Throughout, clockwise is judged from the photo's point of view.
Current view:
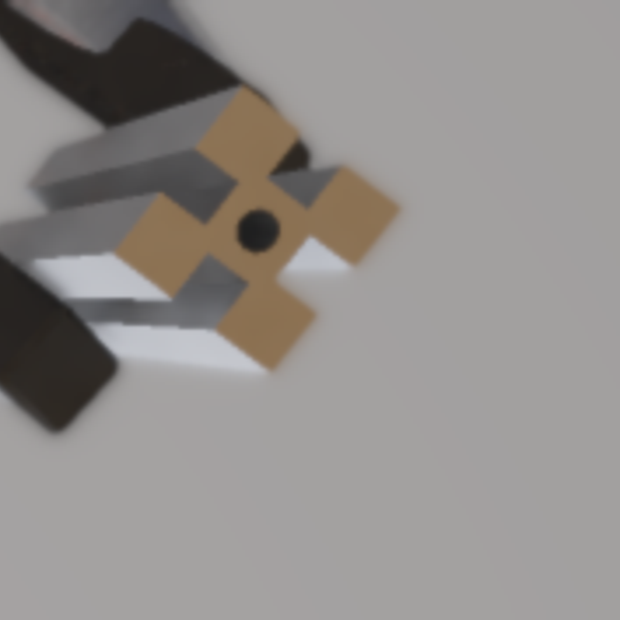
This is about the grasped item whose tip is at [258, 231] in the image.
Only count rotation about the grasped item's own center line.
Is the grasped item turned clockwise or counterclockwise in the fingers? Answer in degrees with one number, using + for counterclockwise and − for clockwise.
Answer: +5
